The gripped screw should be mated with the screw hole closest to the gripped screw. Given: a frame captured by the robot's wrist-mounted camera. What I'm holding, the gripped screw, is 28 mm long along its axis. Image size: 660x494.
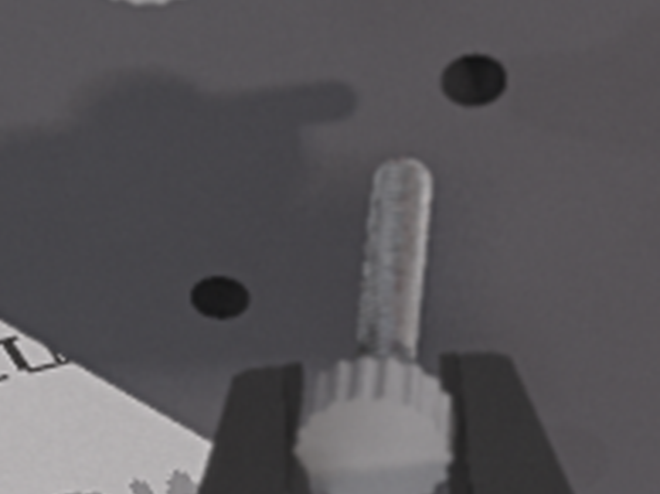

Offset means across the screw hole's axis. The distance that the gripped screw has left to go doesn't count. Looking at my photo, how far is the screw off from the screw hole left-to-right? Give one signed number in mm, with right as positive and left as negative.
-5.2 mm
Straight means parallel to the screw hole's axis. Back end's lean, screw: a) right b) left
b
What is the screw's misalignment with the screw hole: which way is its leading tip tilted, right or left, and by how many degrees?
Right, 4 degrees
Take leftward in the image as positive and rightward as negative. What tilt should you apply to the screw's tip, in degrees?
4°
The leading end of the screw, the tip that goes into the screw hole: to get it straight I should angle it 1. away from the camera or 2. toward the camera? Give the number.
2
